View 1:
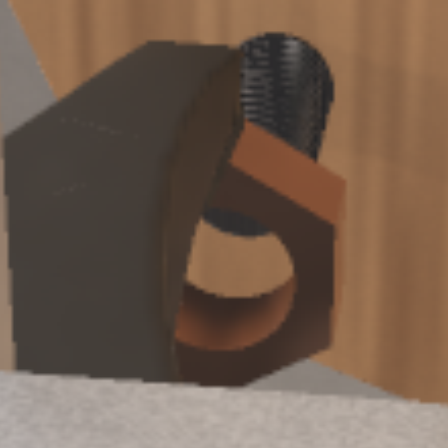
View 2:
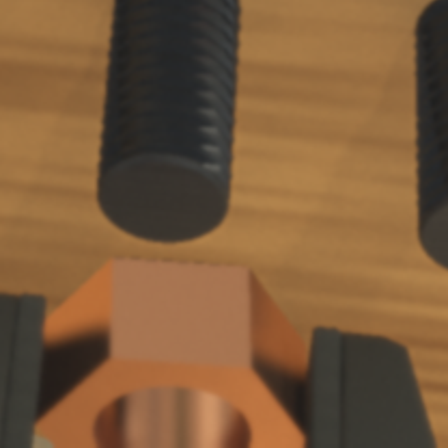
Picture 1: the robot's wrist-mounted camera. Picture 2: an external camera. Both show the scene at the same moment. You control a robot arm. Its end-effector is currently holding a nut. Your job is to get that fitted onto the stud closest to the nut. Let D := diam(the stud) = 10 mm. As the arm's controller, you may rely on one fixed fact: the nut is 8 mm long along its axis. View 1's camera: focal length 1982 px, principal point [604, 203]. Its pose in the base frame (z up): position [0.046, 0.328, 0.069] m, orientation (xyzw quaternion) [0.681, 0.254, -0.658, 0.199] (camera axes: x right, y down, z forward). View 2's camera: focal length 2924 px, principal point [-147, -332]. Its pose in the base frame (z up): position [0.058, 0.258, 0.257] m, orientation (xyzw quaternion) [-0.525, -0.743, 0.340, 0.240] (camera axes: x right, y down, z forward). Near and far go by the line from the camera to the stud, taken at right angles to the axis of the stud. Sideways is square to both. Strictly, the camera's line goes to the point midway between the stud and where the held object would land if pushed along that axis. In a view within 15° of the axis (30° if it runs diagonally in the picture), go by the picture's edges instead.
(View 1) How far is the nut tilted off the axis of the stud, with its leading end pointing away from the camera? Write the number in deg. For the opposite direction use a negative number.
3
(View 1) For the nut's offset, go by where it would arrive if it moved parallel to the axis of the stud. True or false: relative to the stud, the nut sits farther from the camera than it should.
False
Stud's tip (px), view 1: [245, 184]
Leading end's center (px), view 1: [234, 230]
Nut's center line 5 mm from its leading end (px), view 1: [223, 259]
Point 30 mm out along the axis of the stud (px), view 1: [179, 385]
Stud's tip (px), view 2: [162, 203]
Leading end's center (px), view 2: [172, 330]
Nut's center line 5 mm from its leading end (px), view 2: [172, 390]
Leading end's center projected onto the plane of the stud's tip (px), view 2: [180, 211]
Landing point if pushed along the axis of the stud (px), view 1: [254, 168]
